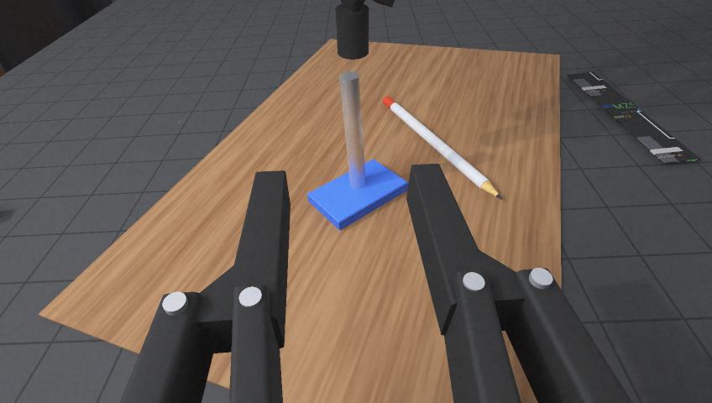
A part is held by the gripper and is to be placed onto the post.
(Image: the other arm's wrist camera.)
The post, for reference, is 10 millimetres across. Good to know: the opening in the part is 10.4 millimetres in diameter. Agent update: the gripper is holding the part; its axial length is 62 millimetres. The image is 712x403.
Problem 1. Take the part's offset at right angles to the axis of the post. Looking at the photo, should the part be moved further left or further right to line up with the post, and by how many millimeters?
Further left, 3 mm
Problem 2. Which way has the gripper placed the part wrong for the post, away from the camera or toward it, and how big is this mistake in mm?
Away from the camera, 15 mm.
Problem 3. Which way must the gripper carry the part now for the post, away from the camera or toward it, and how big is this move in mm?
Toward the camera, 15 mm.
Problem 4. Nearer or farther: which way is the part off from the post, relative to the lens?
Farther
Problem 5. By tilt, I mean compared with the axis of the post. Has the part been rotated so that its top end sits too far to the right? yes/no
yes
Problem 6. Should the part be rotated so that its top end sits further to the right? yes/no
no
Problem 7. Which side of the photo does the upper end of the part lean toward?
The right.
